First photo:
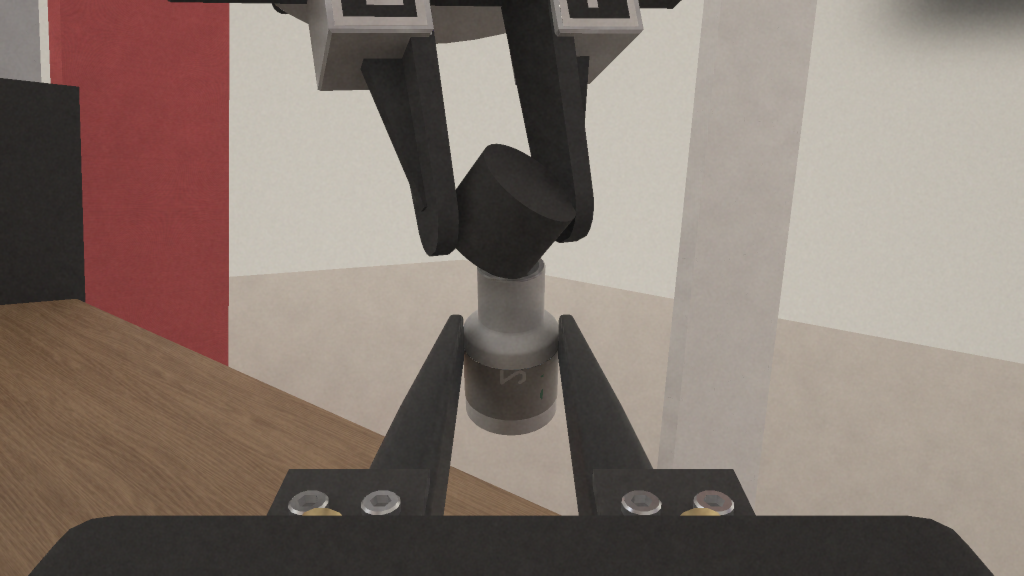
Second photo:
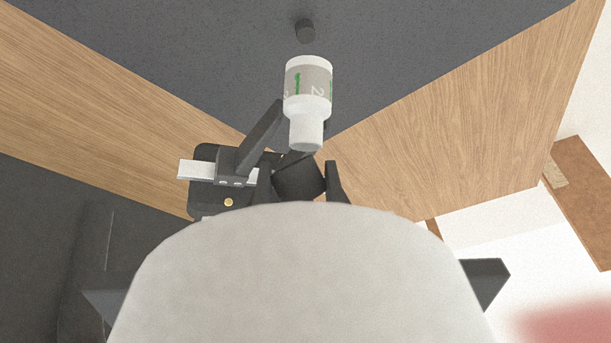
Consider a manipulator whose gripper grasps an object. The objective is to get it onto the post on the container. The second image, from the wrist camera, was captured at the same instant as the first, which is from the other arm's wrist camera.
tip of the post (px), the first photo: [511, 264]
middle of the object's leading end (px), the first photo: [485, 240]
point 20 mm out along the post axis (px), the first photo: [511, 165]
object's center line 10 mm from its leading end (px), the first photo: [516, 201]
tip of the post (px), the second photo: [305, 147]
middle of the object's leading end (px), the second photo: [289, 165]
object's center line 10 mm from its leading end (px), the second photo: [301, 187]
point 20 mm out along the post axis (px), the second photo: [303, 197]
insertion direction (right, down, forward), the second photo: [0.04, -0.97, 0.23]
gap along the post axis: 7 mm
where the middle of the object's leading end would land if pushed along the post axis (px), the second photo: [290, 147]
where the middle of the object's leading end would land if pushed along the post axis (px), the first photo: [485, 274]
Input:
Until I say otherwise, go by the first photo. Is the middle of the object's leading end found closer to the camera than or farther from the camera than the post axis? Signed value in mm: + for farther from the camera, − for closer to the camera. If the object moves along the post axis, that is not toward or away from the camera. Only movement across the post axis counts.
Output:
-4
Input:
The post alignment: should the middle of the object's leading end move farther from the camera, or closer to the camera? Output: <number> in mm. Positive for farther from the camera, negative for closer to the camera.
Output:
+4
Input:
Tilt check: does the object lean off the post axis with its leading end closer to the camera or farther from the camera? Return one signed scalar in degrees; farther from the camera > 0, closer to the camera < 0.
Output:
+7
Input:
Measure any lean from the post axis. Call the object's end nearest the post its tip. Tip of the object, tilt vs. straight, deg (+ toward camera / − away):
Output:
-7°
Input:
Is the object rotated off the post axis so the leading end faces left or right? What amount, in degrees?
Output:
left, 34°
